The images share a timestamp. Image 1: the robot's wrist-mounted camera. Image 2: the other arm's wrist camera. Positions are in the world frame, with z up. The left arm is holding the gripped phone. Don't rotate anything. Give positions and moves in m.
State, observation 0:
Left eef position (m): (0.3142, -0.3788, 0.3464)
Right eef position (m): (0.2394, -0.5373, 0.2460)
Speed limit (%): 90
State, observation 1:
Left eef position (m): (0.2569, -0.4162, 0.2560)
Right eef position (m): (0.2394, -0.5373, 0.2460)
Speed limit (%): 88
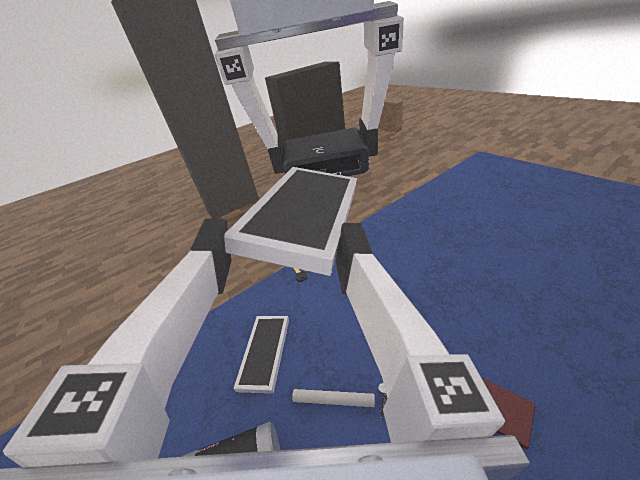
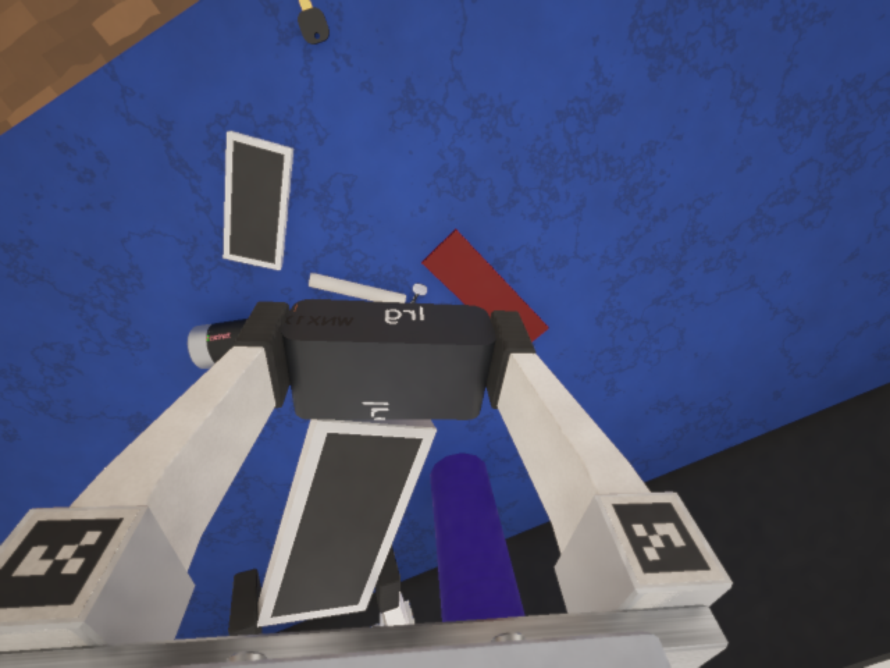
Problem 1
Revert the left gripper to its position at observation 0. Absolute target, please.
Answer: (0.3142, -0.3788, 0.3464)
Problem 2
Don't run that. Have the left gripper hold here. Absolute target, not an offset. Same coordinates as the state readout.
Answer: (0.2569, -0.4162, 0.2560)
